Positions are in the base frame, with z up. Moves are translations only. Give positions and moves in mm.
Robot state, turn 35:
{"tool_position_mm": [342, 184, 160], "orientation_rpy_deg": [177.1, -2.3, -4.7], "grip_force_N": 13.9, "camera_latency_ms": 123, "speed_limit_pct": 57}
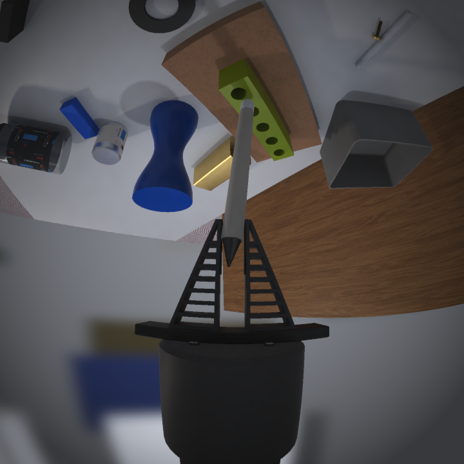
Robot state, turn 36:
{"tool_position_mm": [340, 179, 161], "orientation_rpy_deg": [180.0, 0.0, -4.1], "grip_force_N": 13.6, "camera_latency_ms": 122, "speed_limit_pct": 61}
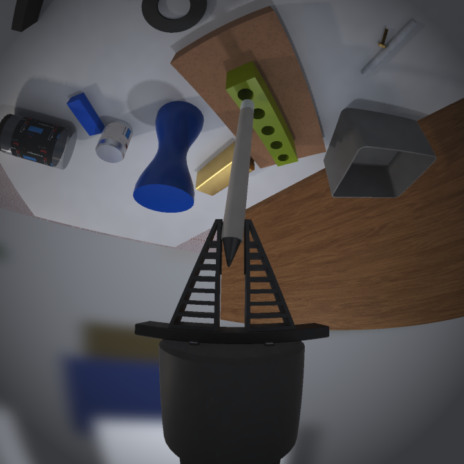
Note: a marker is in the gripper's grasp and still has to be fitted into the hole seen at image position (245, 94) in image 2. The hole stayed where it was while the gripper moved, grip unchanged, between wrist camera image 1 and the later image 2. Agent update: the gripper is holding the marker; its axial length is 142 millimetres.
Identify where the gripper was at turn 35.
[342, 184, 160]
